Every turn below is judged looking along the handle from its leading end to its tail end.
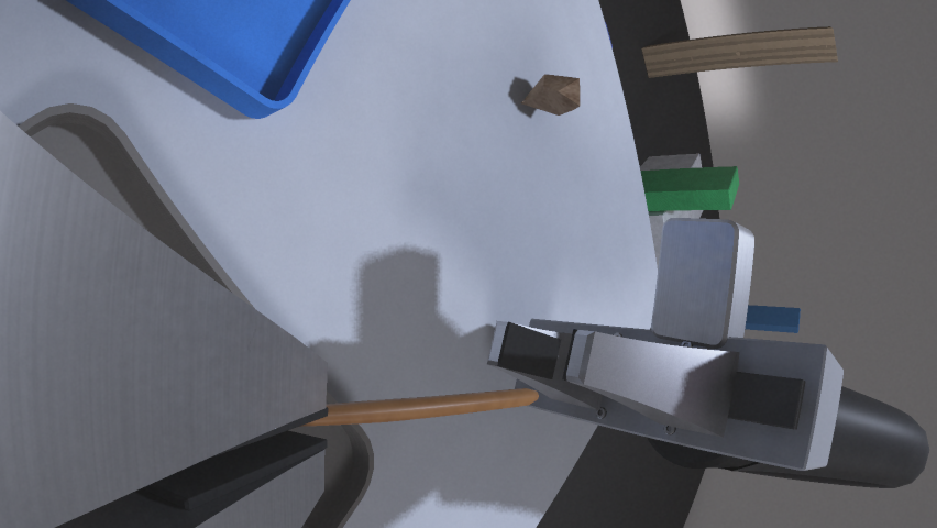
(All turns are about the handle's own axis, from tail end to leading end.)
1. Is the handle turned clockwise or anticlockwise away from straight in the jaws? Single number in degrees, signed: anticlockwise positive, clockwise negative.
-13

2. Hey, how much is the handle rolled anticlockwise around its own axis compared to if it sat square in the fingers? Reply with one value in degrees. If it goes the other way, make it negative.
-13
